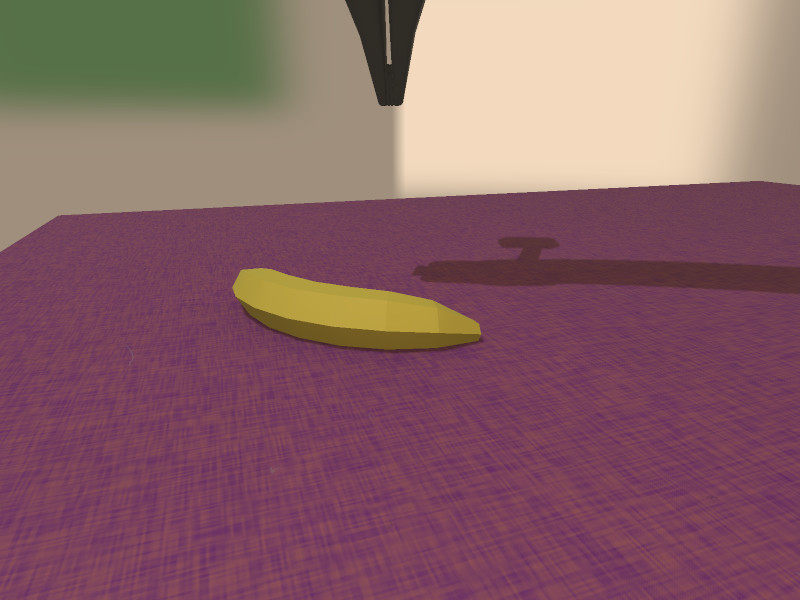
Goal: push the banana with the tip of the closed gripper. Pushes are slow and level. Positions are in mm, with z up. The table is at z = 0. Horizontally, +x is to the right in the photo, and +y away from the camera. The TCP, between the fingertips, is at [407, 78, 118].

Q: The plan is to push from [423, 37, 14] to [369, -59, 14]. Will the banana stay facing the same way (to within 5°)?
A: No.
